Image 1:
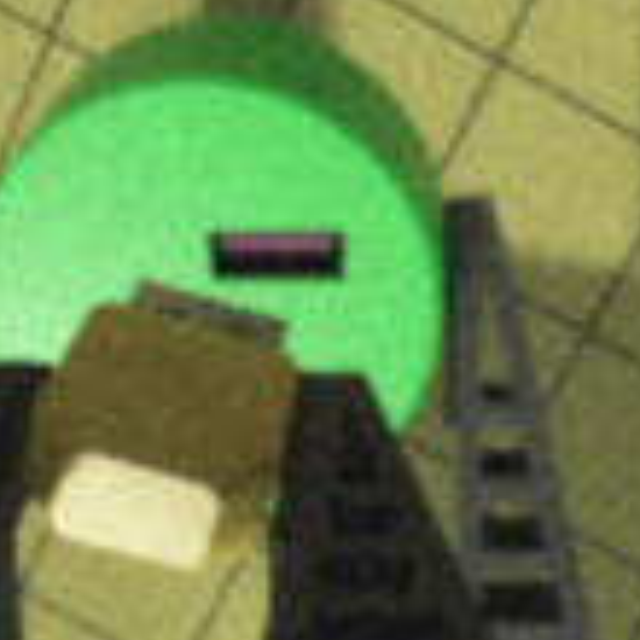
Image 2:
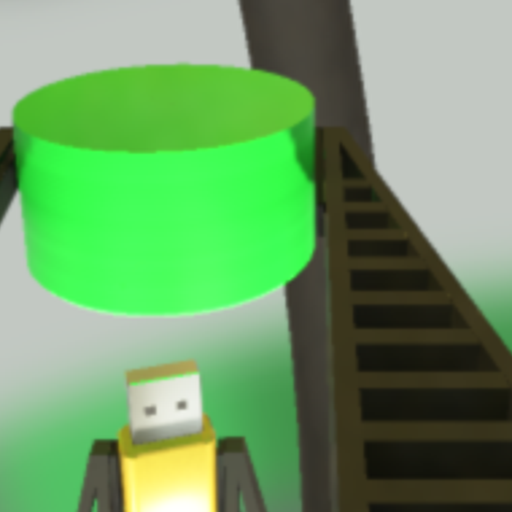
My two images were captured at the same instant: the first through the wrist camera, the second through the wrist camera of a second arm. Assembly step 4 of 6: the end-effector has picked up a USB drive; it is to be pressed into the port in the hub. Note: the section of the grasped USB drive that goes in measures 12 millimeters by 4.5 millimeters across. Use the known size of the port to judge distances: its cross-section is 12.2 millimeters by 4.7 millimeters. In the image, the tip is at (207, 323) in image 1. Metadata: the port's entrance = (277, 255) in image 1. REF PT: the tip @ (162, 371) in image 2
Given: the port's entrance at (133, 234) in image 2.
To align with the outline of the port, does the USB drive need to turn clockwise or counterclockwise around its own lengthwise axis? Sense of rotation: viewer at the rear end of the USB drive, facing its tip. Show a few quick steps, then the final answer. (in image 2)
Across its tip, its midline runs from (125, 377) to (197, 365)
Matched to the port, that would run from (126, 371) to (198, 370)
So it's rolled about 17° clockwise
Final answer: counterclockwise

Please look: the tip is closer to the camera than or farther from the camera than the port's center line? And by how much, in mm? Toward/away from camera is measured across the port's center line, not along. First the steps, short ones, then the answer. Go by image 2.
Image 2: tip at (162, 371), port at (133, 234)
Image 1: tip at (207, 323), port at (277, 255)
Let g be the gap along the axis, d the offset away from image 2's camera, and s the offset to the right in image 2
s ≈ 3.3 mm
In image 2 it looks 23.1 mm out along the axis: 0.91 g - 0.41 d = 23.1
In image 1 it looks 6.4 mm out along the axis: 0.34 g - 0.93 d + 0.11 s = 6.4
Solving: g = 26.9 mm, d = 3.3 mm
Final answer: 3.3 mm farther

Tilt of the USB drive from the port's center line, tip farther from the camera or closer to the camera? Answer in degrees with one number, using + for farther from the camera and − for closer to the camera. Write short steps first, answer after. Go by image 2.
Tip at (162, 371)
20 mm back along its center line: (169, 470)
If it were straight, that would be at (167, 471)
The difference has a component of 0.3 px farther from the camera
At about 3.68 px/mm, that's 0.3 / 3.68 = 0.1 mm
Its rear end leans asin(0.1 / 20) = 0° that way
Final answer: 0

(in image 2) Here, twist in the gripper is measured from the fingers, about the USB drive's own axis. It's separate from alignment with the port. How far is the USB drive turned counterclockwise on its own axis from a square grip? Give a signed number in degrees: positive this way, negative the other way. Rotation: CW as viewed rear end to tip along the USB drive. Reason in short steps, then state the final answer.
Across its tip, its midline runs from (125, 377) to (197, 365)
Square in the fingers, that would run from (125, 372) to (198, 370)
So it's rolled about 15° clockwise
Final answer: -15

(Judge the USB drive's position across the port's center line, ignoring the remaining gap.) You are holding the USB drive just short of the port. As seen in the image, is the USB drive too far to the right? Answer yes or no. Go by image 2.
Yes

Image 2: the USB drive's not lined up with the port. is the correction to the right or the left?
to the left

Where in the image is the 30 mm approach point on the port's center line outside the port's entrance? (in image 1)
(240, 385)

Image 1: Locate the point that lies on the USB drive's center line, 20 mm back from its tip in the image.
(167, 427)

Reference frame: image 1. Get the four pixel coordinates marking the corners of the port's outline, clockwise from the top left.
(206, 229), (346, 230), (347, 281), (209, 280)

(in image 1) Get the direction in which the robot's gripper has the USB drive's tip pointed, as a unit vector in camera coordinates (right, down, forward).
[0.01, -0.38, 0.92]

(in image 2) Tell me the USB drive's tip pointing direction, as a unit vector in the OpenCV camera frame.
[-0.01, -0.94, -0.33]

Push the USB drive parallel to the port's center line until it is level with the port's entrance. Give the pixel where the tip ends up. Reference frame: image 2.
(153, 223)

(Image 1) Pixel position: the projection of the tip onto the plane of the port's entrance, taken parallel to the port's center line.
(245, 214)
